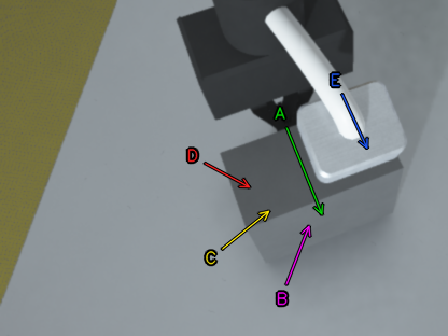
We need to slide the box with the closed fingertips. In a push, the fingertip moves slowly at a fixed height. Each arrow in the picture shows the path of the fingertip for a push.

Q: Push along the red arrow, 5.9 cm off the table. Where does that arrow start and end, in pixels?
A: From (205, 163) to (249, 186)

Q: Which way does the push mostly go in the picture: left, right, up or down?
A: right

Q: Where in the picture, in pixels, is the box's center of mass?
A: (314, 185)

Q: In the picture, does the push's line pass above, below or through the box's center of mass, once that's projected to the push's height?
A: Below it

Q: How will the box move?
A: It slides, and turns counterclockwise by about 20° (seen from above).
